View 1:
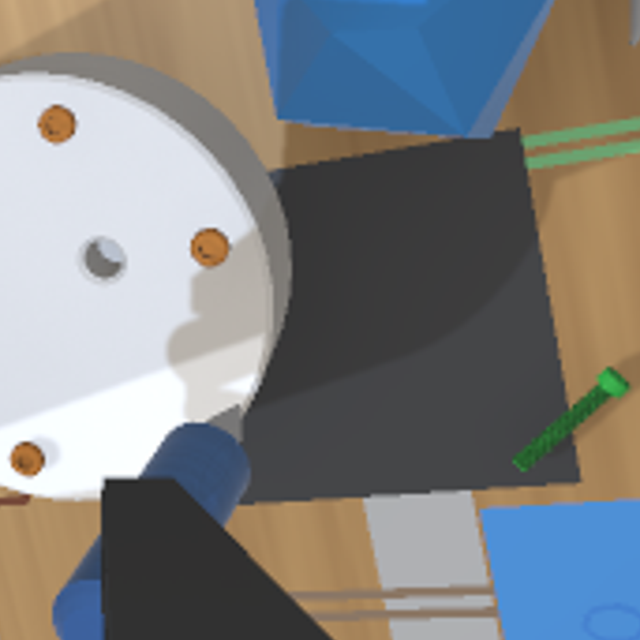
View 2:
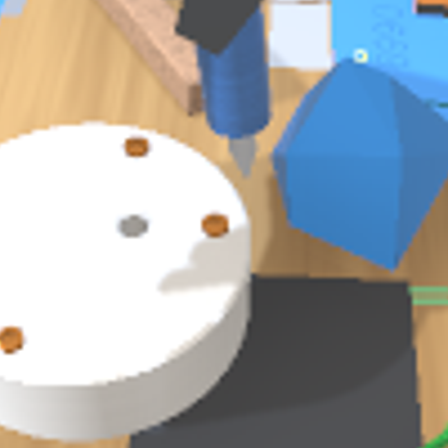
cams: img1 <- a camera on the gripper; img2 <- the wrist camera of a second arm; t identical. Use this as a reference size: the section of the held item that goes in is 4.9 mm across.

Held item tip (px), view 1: (238, 406)
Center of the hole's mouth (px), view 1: (101, 261)
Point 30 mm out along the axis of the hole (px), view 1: (45, 326)
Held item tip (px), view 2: (246, 177)
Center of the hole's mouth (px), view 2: (132, 223)
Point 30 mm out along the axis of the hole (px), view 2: (124, 119)
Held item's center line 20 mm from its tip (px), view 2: (236, 96)
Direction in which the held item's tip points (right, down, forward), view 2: [0.07, 0.58, 0.81]
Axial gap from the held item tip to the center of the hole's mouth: 29.9 mm
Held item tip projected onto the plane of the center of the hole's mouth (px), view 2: (242, 280)
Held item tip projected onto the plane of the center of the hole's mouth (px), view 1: (271, 329)
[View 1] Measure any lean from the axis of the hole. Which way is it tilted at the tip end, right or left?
right
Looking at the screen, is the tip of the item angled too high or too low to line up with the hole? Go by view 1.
Too high
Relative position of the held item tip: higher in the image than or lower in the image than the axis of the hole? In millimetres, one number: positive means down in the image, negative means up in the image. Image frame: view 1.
7.7
